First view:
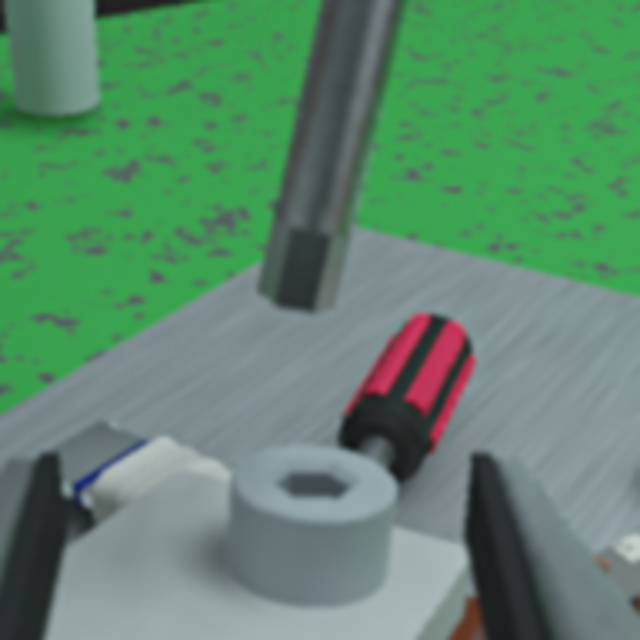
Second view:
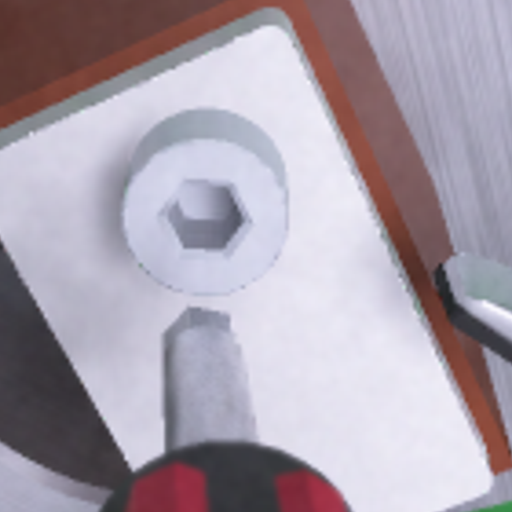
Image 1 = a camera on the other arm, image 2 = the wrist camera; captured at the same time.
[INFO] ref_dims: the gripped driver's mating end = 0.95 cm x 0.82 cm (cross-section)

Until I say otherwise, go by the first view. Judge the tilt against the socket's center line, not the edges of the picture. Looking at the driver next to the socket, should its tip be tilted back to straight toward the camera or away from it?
Its tip should be tilted back away from the camera.
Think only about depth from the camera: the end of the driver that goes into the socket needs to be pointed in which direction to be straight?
Away from the camera
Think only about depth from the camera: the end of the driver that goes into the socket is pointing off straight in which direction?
Toward the camera
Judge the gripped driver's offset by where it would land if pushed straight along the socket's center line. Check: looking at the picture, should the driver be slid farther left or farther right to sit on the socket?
Farther right
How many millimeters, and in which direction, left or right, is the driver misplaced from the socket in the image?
4.0 mm, left
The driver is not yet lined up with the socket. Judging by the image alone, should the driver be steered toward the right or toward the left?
Toward the right
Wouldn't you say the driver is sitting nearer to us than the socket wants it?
Yes
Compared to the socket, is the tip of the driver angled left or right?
Left.
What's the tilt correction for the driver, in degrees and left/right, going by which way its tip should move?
9° right
